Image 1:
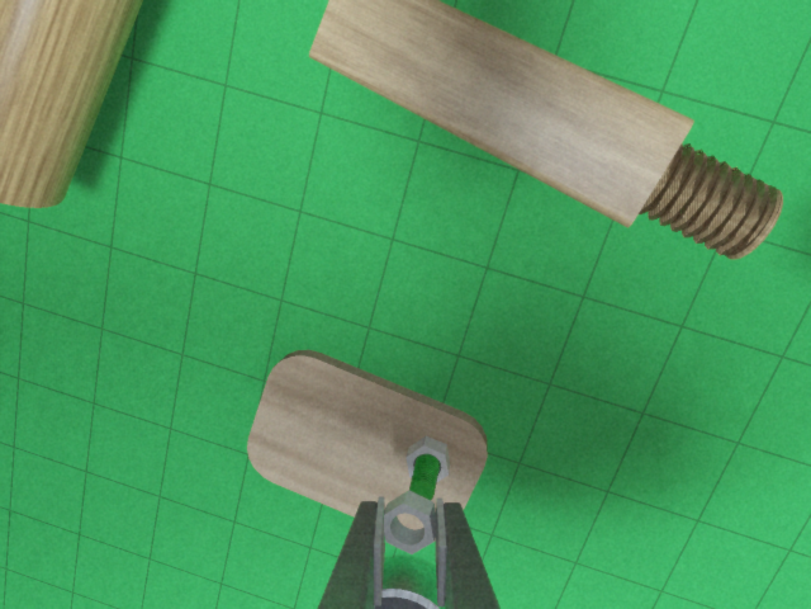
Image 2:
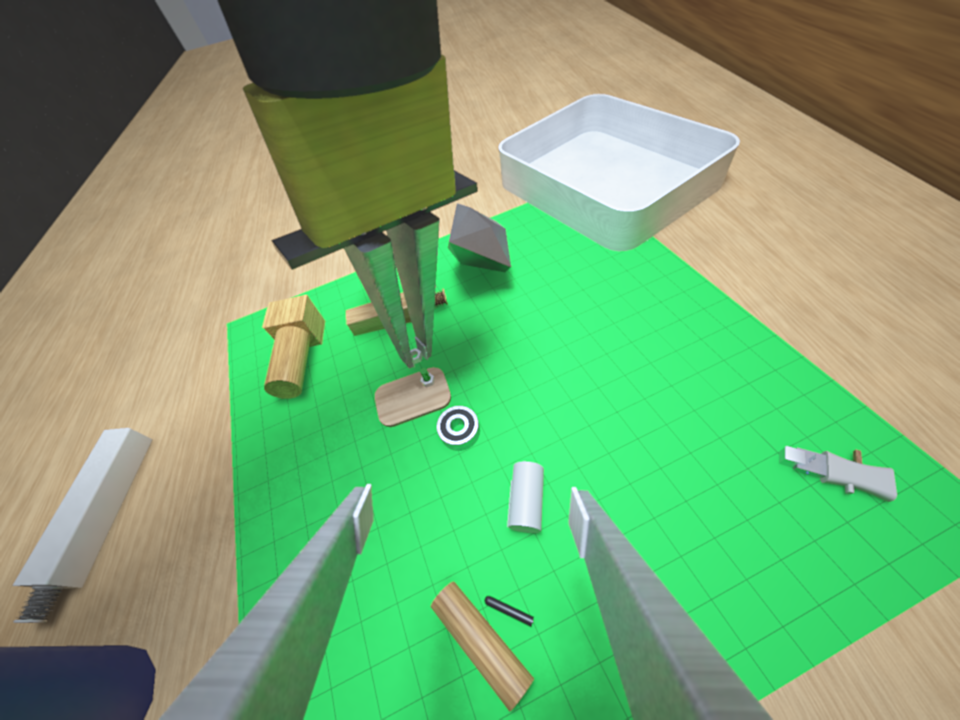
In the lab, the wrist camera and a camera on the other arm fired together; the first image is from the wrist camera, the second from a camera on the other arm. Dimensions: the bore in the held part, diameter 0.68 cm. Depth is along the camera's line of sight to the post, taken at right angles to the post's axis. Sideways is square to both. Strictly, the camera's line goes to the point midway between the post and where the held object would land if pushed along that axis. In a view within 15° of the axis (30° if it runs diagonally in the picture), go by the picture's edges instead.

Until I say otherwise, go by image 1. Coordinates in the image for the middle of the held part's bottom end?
(413, 514)
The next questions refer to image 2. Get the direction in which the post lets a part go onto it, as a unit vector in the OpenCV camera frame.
[0.15, 0.57, 0.81]
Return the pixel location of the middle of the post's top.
(423, 370)
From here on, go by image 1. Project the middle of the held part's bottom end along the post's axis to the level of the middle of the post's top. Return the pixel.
(421, 477)
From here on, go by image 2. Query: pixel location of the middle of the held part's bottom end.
(416, 358)
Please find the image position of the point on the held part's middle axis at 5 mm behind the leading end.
(413, 354)
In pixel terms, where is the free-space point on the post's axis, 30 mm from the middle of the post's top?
(412, 347)
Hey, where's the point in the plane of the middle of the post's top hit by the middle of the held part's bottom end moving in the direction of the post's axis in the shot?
(420, 368)
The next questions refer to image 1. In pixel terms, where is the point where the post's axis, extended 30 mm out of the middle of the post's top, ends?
(399, 592)
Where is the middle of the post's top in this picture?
(421, 492)
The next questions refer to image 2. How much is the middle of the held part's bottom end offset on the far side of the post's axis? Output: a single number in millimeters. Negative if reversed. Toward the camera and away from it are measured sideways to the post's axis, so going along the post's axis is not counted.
+4
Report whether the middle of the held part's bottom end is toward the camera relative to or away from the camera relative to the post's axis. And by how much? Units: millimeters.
Away, 4 mm
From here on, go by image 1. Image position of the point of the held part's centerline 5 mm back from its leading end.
(407, 529)
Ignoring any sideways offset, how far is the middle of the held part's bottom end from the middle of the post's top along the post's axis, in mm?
13 mm
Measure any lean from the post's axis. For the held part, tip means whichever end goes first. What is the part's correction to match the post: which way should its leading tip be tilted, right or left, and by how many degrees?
Left, 5 degrees
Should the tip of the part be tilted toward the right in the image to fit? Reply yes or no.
no
